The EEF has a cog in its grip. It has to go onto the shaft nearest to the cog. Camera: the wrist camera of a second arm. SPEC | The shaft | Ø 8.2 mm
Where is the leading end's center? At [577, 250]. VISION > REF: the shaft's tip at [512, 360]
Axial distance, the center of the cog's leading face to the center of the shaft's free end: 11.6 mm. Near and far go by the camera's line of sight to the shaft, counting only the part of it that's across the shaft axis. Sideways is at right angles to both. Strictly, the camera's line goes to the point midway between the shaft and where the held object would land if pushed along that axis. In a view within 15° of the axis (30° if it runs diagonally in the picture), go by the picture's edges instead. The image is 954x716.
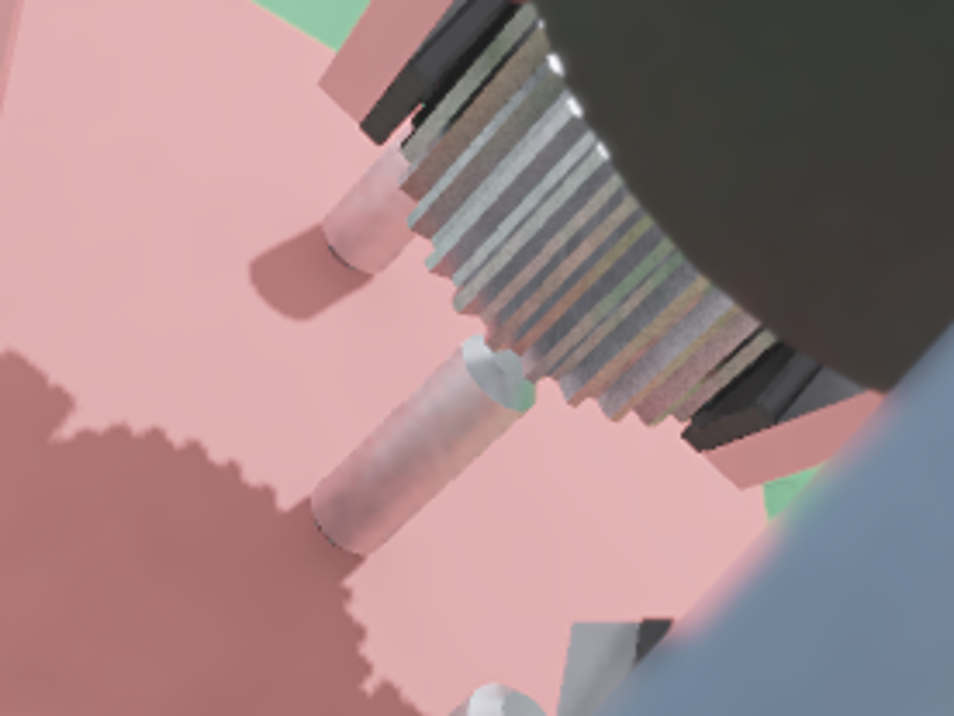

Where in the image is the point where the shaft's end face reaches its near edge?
[502, 370]
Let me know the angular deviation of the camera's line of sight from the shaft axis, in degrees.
57 degrees
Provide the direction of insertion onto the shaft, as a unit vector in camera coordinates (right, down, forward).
[-0.65, 0.53, 0.54]
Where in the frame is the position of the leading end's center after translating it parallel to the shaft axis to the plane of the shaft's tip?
[494, 331]
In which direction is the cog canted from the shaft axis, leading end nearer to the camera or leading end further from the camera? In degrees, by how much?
further, 7 degrees
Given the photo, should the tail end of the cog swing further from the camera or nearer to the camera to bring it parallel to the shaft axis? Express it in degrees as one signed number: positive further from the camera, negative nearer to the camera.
7
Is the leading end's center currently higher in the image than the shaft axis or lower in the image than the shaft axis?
higher
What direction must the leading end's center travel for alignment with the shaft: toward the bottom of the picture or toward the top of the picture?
down
